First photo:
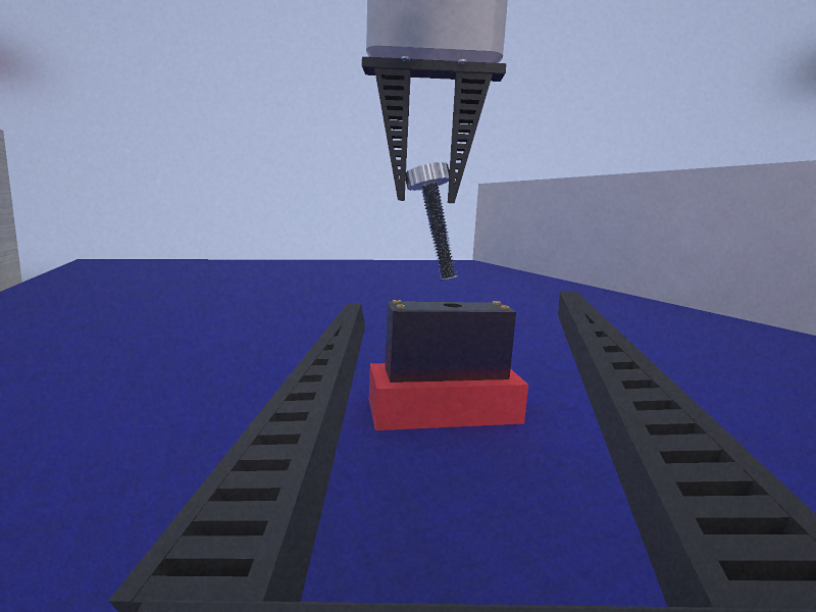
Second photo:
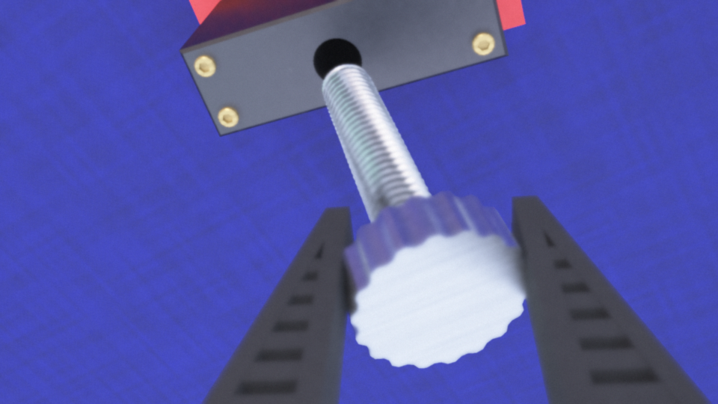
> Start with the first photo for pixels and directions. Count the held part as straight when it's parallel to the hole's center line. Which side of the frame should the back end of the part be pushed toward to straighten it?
Right

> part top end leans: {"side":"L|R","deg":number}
{"side":"L","deg":16}

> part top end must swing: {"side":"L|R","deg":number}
{"side":"R","deg":16}

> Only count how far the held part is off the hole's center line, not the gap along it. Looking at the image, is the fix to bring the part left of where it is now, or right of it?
The fix is to bring it right.

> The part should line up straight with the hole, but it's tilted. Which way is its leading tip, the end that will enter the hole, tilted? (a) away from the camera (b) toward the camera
b

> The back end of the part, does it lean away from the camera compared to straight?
Yes

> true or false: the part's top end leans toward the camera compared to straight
false
